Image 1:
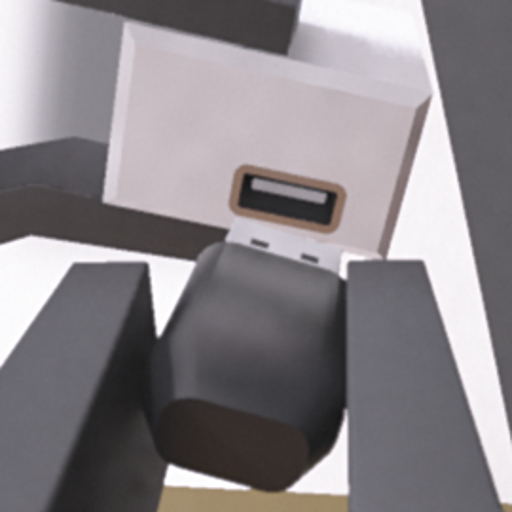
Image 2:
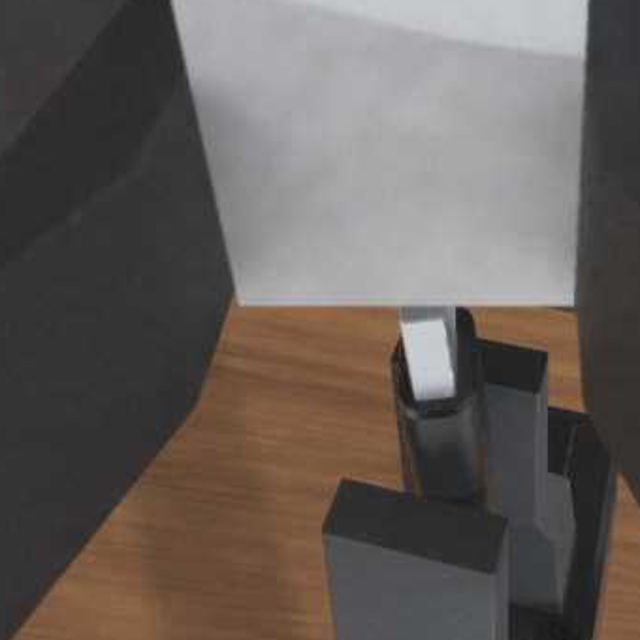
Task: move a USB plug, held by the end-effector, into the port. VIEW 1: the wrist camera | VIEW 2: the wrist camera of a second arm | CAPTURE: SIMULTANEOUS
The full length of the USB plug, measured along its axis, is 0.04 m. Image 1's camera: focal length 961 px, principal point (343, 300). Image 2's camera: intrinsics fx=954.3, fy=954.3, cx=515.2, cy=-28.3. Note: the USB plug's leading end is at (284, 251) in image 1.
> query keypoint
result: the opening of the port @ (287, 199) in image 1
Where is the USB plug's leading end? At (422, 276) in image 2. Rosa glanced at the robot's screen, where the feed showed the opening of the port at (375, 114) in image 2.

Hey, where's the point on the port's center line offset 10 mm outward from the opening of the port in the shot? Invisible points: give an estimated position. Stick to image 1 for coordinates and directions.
(283, 231)
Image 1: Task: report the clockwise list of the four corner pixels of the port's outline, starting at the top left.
(243, 171), (338, 192), (330, 226), (236, 207)
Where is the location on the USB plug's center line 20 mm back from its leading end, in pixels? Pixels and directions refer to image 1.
(263, 329)
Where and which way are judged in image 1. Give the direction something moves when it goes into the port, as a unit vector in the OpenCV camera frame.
[0.00, -0.48, 0.88]
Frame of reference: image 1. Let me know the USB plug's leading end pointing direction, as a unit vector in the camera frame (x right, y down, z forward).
[0.04, -0.39, 0.92]
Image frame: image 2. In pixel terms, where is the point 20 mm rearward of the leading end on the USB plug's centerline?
(445, 402)
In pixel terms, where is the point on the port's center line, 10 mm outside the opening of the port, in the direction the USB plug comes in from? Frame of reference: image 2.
(382, 192)
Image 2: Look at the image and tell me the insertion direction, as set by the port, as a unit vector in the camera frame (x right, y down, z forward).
[0.00, -0.86, -0.52]
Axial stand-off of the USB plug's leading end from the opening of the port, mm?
22.2 mm
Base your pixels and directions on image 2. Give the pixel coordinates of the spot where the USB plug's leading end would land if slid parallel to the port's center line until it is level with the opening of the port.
(410, 114)
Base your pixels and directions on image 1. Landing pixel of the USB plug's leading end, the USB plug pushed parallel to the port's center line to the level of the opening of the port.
(293, 176)
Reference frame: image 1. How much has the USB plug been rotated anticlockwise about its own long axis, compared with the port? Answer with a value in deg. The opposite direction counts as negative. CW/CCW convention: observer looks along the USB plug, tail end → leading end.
-4
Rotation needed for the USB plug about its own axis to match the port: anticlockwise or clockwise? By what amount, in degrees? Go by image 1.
4° anticlockwise
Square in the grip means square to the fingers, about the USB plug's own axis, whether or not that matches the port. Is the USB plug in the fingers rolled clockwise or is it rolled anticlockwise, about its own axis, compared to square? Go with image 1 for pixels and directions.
clockwise
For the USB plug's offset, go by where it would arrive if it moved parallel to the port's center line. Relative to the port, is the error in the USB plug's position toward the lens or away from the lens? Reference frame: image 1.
Toward the lens
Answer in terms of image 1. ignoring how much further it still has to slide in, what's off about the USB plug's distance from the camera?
it's too close
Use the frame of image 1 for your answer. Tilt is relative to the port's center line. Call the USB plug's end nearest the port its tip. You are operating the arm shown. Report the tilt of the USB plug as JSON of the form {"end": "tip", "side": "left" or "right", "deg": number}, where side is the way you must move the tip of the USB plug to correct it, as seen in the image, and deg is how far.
{"end": "tip", "side": "left", "deg": 3}
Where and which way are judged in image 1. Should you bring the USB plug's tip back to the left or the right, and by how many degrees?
The left, 3°
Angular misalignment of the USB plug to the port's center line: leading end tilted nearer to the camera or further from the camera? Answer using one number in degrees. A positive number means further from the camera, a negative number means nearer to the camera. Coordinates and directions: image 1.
+5
